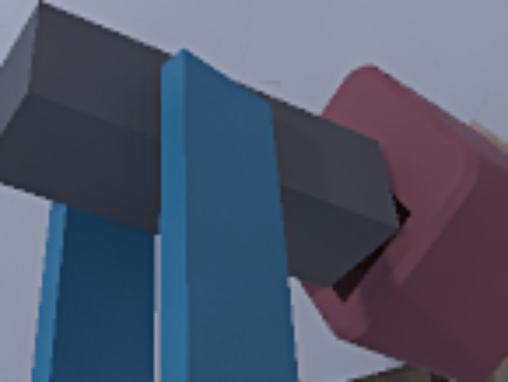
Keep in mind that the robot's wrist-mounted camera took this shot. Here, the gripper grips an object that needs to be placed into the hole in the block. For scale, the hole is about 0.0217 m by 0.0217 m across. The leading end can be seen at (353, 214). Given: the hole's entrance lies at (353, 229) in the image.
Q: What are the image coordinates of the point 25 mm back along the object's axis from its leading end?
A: (248, 176)

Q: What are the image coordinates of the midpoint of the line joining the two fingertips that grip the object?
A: (159, 134)

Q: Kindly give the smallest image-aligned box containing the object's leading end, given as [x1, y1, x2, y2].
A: [313, 141, 400, 288]

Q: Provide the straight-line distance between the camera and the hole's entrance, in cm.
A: 17.3 cm

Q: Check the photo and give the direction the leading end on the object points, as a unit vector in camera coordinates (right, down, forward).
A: [0.86, 0.33, 0.38]

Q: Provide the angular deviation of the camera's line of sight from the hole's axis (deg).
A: 51

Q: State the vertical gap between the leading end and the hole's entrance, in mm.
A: 1

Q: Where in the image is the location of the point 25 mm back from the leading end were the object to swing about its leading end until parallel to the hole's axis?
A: (256, 166)

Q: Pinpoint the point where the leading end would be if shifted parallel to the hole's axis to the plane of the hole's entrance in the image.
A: (359, 217)

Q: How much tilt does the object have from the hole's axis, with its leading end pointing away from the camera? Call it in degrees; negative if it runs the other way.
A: -3

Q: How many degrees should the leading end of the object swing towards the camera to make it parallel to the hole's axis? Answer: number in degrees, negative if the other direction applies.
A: -3

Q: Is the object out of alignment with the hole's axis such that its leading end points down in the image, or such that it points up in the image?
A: Up

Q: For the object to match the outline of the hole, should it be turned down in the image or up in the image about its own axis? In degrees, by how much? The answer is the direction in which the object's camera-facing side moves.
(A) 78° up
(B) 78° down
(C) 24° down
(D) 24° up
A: D

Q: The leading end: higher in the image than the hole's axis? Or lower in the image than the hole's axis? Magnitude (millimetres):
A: 3 mm higher
